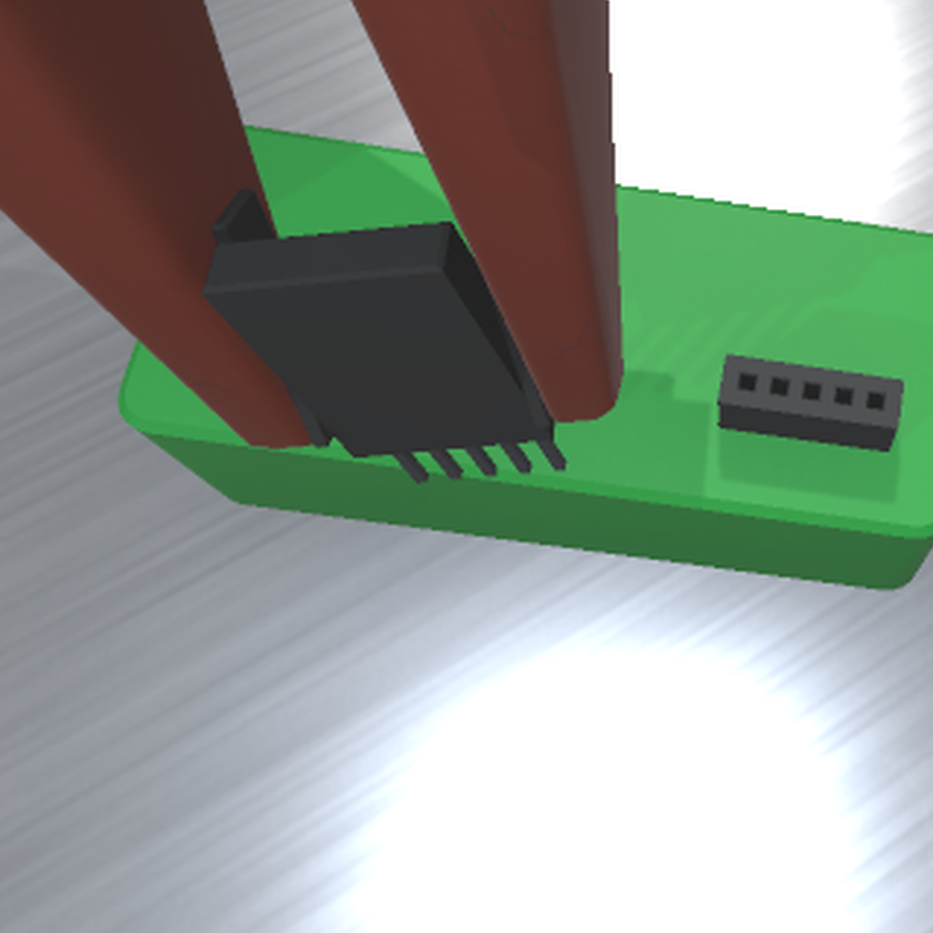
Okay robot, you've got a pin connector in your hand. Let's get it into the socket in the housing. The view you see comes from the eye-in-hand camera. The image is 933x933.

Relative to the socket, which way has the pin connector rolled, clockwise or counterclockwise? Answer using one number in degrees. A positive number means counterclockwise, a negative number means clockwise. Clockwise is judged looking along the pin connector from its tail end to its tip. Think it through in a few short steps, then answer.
Across its tip, its midline runs from [417, 478] to [566, 465]
Matched to the socket, that would run from [420, 468] to [564, 476]
So it's rolled about 9° counterclockwise
Final answer: +9
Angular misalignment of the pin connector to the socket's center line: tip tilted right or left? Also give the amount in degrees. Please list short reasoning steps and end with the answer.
Tip at [491, 472]
20 mm back along its center line: [375, 320]
If it were straight, that would be at [438, 381]
The difference has a component of 58.9 px left
At about 17.73 px/mm, that's 58.9 / 17.73 = 3.3 mm
Its tail end leans asin(3.3 / 20) = 9° that way, so its tip points right
Final answer: Right, 9°
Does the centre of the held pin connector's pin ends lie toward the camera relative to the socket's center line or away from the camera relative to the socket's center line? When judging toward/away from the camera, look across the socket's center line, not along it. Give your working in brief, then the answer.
Tip at [491, 472], socket at [812, 391]
Gap along the axis ≈ 2.5 mm
Pushed straight in, it lands at [497, 481]
Its miss has a component of 36.4 px toward the camera
Scale that way ≈ 12.54 px/mm
Offset = 36.4 / 12.54 = 2.9 mm
Final answer: Toward
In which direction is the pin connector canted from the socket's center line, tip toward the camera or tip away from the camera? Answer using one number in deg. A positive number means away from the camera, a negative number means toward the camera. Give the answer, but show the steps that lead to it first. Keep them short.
Tip at [491, 472]
20 mm back along its center line: [375, 320]
If it were straight, that would be at [438, 381]
The difference has a component of 75.5 px away from the camera
At about 15.56 px/mm, that's 75.5 / 15.56 = 4.9 mm
Its tail end leans asin(4.9 / 20) = 14° that way, so its tip points toward the camera
Final answer: -14
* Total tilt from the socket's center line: 17°
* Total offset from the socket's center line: 24.4 mm
